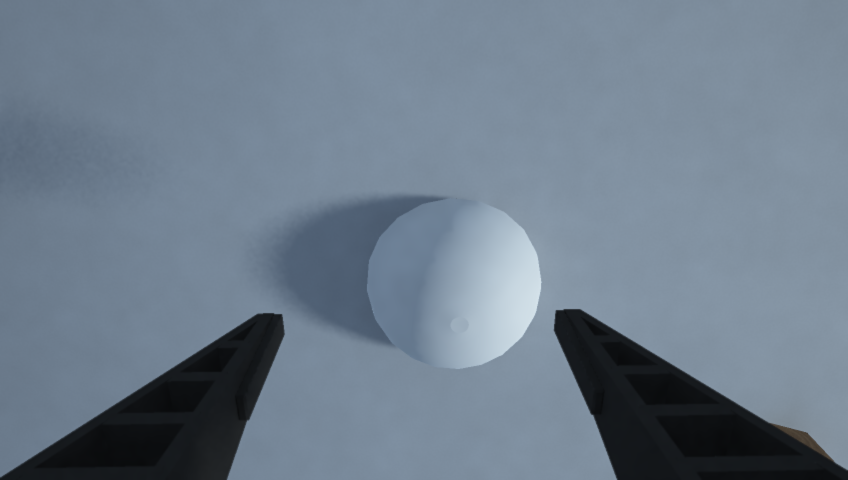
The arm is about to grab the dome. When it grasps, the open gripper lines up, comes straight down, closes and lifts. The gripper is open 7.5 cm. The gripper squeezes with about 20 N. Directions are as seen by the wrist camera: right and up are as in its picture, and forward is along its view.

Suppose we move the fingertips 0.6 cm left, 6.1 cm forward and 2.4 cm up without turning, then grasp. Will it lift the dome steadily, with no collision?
No.

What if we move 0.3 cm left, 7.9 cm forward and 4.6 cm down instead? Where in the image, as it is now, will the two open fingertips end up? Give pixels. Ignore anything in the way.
(324, 403) and (502, 400)

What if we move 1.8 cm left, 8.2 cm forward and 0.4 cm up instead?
(291, 285) and (467, 283)

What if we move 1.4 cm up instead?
(283, 274) and (554, 270)

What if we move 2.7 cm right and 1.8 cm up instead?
(381, 260) and (651, 256)

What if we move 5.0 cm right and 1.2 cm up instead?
(463, 281) and (732, 277)

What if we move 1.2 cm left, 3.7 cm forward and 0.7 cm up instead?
(278, 286) and (495, 283)

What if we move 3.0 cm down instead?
(284, 432) and (554, 428)

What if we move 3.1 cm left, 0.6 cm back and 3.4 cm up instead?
(162, 198) and (444, 194)
